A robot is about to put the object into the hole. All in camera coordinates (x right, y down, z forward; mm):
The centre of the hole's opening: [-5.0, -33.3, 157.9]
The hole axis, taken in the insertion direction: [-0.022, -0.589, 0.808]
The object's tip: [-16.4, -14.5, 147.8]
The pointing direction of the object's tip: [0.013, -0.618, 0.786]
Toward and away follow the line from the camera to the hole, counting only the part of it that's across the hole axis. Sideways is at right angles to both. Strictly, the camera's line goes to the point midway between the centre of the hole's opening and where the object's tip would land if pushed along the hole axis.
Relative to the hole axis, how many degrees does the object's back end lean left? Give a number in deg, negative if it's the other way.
1.8
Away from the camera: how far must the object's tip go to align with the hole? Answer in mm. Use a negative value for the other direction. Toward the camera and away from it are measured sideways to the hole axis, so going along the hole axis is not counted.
-10
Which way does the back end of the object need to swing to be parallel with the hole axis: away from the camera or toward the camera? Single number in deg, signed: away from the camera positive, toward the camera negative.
-2.3
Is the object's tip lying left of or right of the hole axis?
left
